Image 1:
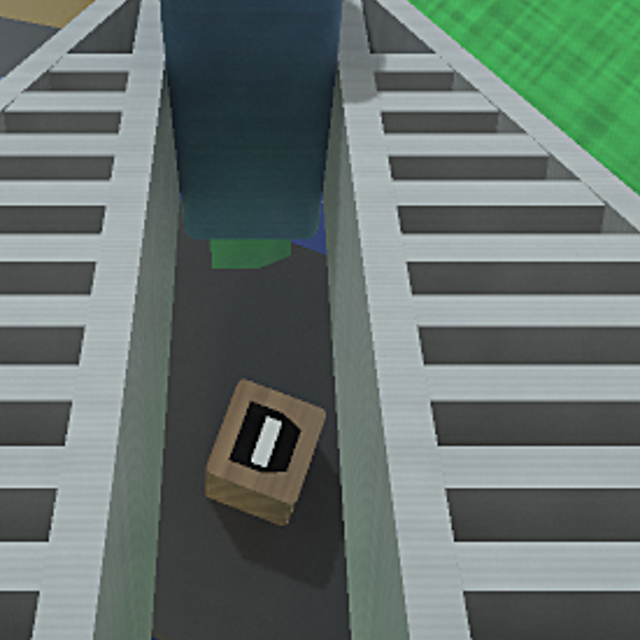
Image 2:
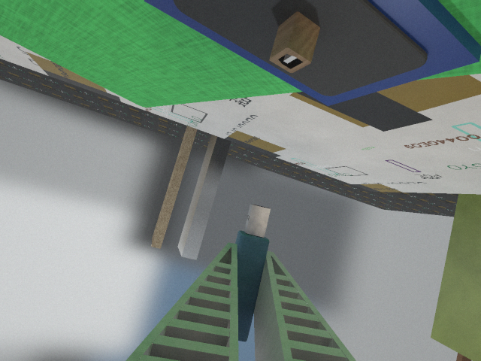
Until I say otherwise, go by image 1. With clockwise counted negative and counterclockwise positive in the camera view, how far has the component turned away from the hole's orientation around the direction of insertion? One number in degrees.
+20.1°

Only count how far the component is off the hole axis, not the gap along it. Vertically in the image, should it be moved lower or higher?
Lower

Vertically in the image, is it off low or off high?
High

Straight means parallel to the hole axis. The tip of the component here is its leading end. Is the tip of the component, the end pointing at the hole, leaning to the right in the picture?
Yes

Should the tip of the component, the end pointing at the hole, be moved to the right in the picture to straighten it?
No

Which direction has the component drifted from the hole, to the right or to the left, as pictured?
It has drifted to the left.

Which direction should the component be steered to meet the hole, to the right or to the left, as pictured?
It should be steered to the right.

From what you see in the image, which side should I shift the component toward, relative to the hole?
The right
